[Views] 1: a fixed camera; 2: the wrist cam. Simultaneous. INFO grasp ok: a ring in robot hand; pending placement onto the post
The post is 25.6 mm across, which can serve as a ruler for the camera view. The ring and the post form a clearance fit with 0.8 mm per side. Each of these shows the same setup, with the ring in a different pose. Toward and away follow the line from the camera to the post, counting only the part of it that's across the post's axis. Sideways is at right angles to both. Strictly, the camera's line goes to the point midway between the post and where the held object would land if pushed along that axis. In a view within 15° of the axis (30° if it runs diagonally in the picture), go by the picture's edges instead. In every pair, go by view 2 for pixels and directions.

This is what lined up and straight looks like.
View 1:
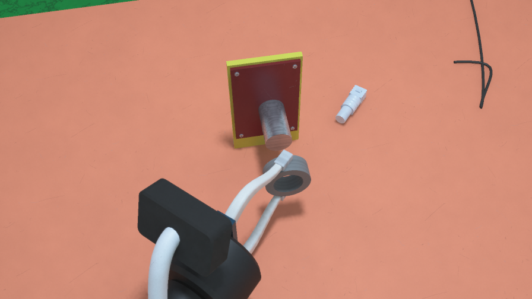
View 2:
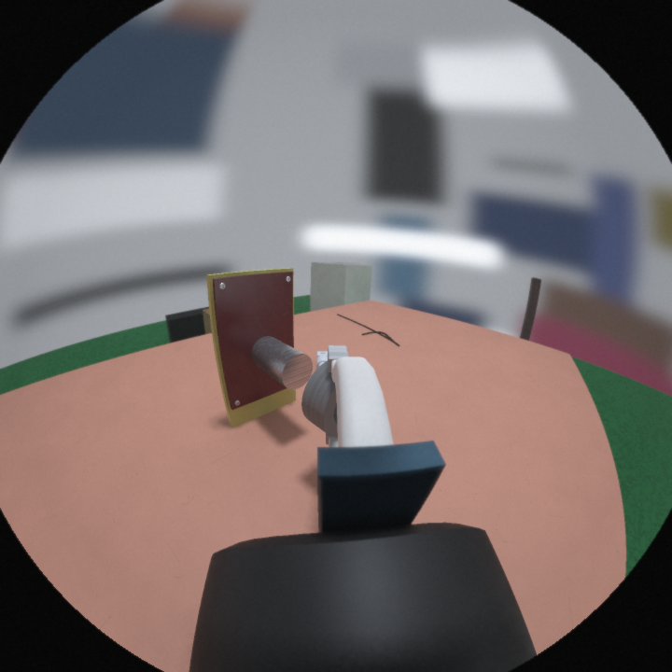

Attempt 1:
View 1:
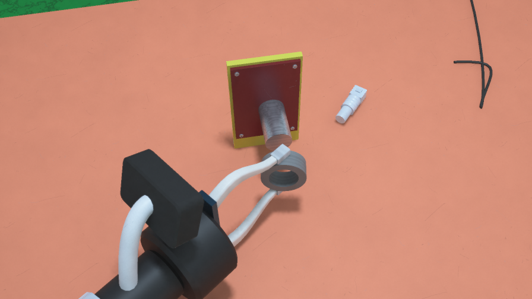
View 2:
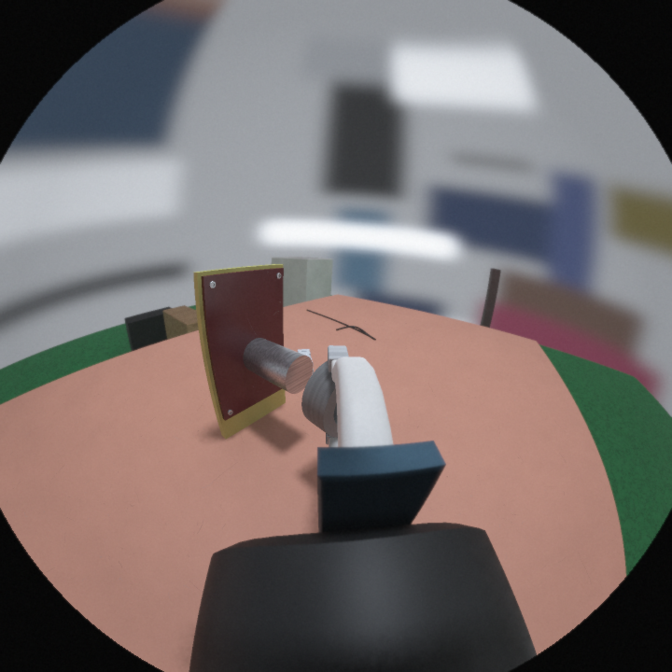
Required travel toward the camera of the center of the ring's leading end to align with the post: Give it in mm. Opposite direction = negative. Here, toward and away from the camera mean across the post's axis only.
1.3

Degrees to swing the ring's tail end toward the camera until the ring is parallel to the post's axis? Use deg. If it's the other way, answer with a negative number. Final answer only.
-9.0
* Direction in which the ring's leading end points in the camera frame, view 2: [-0.71, -0.26, 0.65]
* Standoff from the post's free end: 22.8 mm

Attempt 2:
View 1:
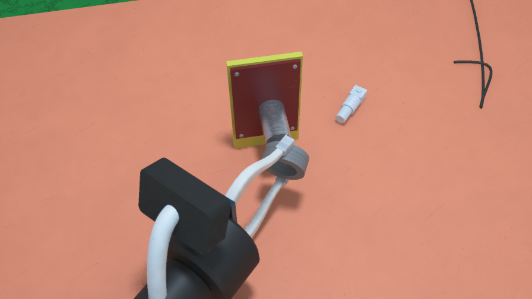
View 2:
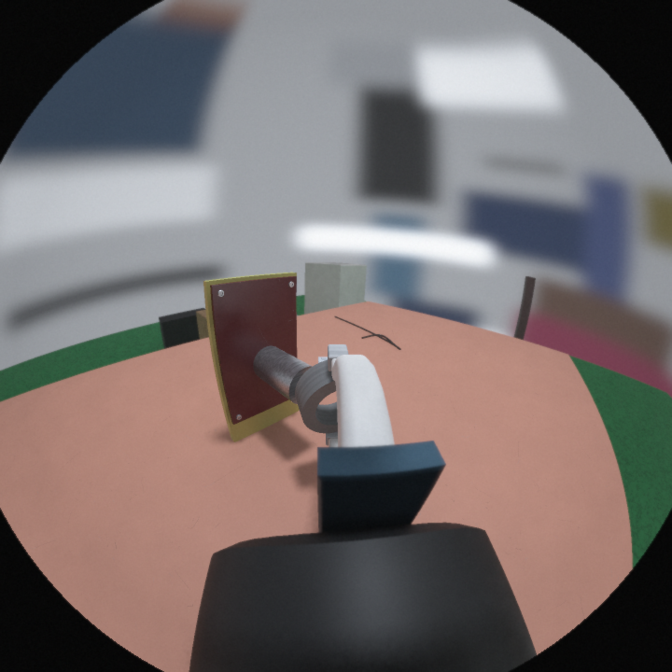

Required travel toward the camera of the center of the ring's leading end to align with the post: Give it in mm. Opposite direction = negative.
1.3

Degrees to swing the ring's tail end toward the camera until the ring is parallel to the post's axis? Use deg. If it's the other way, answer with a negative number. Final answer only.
-14.2
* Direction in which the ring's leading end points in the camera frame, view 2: [-0.34, -0.48, 0.81]
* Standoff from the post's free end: 15.8 mm
